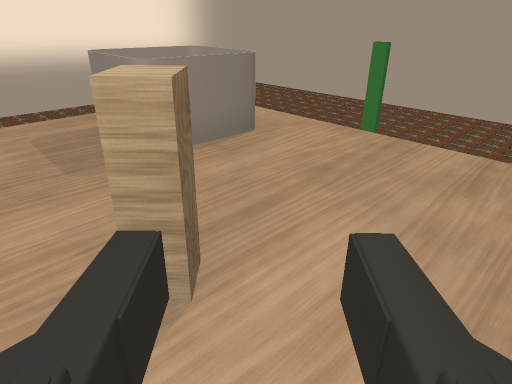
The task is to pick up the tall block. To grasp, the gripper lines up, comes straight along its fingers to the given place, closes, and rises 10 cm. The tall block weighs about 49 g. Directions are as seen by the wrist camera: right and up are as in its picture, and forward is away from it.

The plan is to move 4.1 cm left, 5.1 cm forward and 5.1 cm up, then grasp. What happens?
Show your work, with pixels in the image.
Open fingertips: (91, 105) and (203, 106)
Their height above the table: 8.4 cm
Way in: clear.
The fingers overlap it by 1.6 cm from their tips.
Width at the pads: 2.6 cm
Once gripped, the pads press on it head-on.
Weight: about 49 g
Center of mass: (157, 189)
The pads can hold that.
Answer: It's held firmly, and lifts cleanly.
